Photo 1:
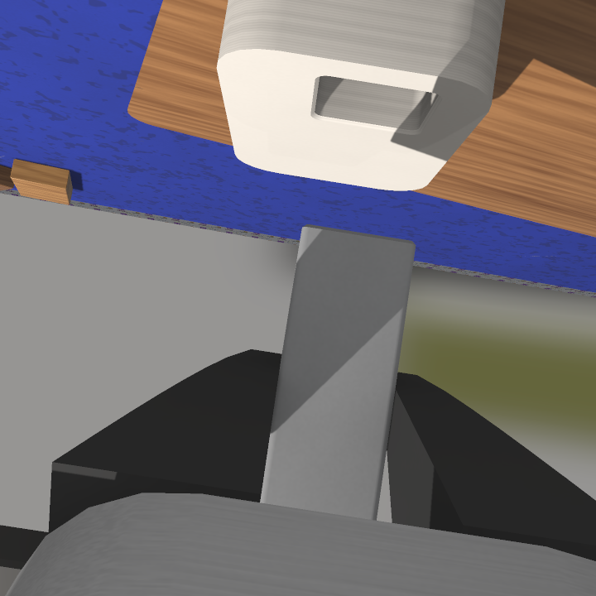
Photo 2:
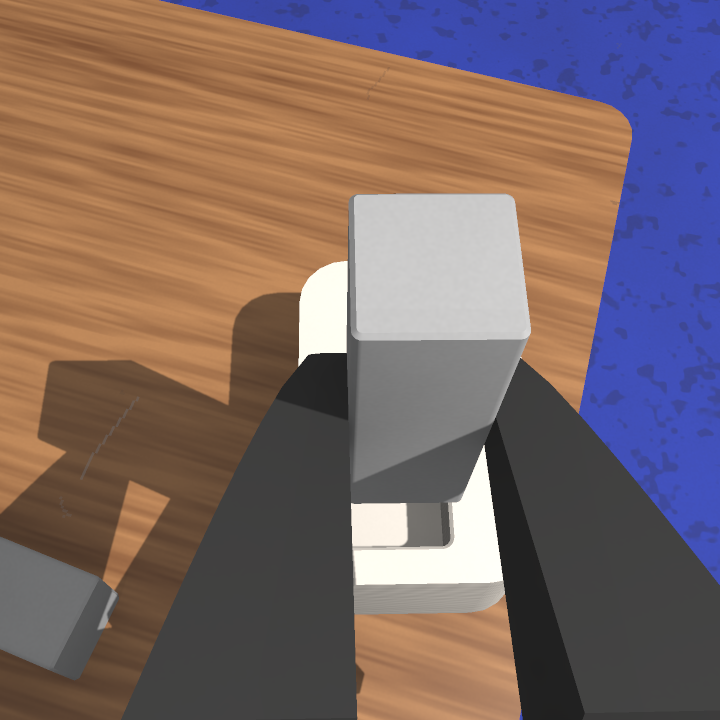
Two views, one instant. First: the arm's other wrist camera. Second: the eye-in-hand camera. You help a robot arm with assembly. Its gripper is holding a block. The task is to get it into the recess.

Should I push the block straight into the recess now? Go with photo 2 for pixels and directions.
Yes. It's lined up and straight, so push it straight in.
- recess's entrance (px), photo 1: [372, 107]
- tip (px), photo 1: [354, 241]
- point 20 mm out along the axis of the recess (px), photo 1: [357, 203]
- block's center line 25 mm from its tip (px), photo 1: [335, 365]
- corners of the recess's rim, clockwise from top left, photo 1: [319, 76], [440, 95], [416, 134], [313, 118]
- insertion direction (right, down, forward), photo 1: [0.15, -0.98, 0.09]
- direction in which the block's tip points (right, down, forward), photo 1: [0.15, -0.98, 0.09]
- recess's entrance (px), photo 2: [396, 494]
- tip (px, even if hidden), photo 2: [402, 449]
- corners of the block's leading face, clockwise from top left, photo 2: [348, 402], [451, 401], [458, 500], [350, 501]
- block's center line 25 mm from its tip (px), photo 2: [412, 396]
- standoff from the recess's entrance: 28 mm
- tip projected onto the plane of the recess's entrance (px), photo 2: [394, 494]
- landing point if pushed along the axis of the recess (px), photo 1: [374, 108]
